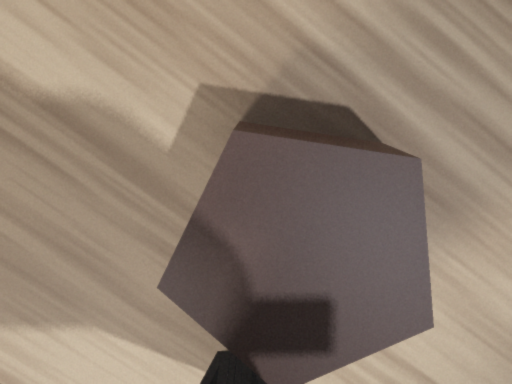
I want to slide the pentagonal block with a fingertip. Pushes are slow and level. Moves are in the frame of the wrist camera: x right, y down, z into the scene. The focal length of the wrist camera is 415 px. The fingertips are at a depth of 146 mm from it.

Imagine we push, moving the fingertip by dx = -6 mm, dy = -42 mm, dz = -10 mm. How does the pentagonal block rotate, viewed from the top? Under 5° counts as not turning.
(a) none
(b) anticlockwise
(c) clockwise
c
